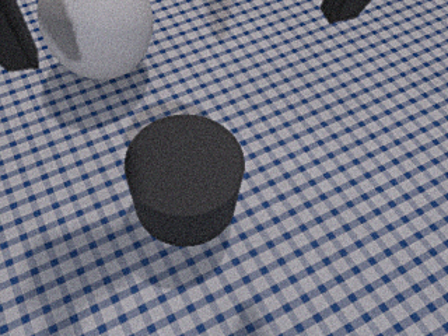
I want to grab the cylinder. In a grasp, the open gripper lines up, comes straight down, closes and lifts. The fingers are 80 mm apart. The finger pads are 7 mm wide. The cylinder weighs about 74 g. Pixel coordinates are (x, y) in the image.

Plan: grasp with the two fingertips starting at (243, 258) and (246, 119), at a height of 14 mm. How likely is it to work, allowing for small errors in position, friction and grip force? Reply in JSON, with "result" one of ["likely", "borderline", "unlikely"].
{"result": "unlikely"}
